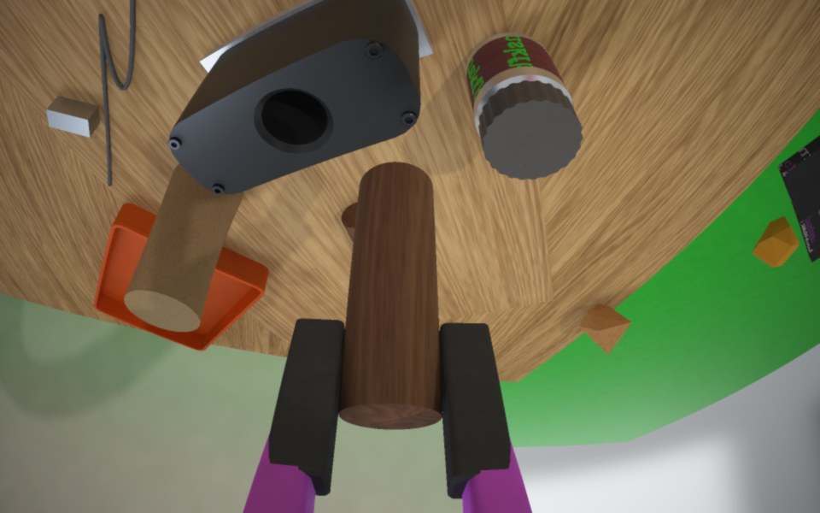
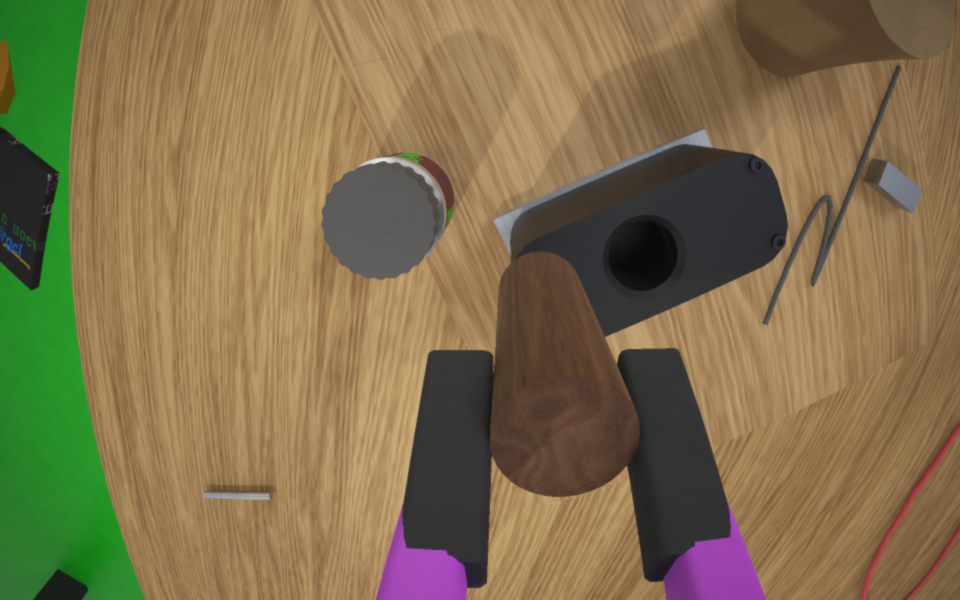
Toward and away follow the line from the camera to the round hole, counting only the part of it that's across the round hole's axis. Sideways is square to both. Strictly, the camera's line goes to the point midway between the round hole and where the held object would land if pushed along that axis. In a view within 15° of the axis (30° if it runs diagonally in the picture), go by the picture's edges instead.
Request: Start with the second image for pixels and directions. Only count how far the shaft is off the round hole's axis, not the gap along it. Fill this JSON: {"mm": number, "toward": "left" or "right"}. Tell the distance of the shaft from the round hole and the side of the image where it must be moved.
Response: {"mm": 26.9, "toward": "right"}
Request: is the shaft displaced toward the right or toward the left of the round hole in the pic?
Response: toward the left
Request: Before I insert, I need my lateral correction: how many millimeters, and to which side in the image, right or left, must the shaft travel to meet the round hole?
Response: 26.9 mm, right
